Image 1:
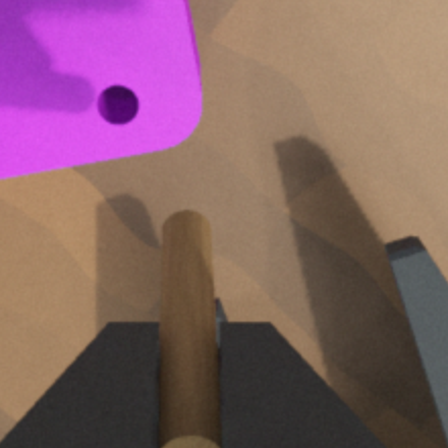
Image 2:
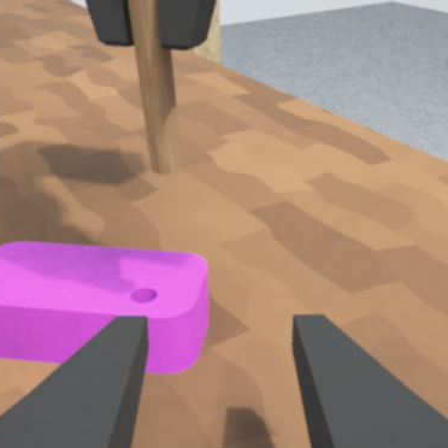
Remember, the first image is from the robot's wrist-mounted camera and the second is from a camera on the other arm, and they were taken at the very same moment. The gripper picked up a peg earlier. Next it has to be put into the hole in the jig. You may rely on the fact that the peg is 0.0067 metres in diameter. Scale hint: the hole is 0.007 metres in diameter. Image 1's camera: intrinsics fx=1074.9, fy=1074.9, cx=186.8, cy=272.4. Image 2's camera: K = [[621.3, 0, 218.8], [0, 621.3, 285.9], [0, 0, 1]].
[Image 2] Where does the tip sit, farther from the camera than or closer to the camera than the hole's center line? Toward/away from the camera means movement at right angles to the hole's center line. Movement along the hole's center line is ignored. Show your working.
Image 2: tip at [166, 166], hole at [143, 295]
Image 1: tip at [186, 231], hole at [118, 105]
Let g be the gap along the axis, d the offset away from image 2's camera, and s the offset to the right in image 2
s ≈ 7.8 mm
In image 2 it looks 26.6 mm out along the axis: 0.83 g + 0.56 d - 0.02 s = 26.6
In image 1 it looks 15.0 mm out along the axis: 0.33 g - 0.75 d - 0.57 s = 15.0
Solving: g = 38.3 mm, d = -9.1 mm
Answer: Closer
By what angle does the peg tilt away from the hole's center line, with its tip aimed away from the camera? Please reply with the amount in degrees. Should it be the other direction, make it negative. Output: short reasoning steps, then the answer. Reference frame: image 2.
If it were straight, the peg would be seen about 67° from end-on
It's seen about 61° from end-on
Its back end leans 67 - 61 = 6° closer to the camera, so its tip points farther from the camera
Answer: 6
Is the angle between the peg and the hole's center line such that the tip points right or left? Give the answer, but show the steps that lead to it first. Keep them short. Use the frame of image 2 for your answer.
Tip at [166, 166]
30 mm back along its center line: [149, 19]
If it were straight, that would be at [156, 14]
The difference has a component of 8.0 px left
At about 5.49 px/mm, that's 8.0 / 5.49 = 1.5 mm
Its back end leans asin(1.5 / 30) = 3° that way, so its tip points right
Answer: Right
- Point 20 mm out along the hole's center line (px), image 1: [111, 150]
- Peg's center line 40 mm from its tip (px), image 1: [190, 438]
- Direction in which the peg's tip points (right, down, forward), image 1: [-0.01, -0.57, 0.82]
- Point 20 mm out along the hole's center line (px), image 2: [136, 226]
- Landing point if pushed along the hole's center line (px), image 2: [176, 313]
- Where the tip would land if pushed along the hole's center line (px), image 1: [185, 130]
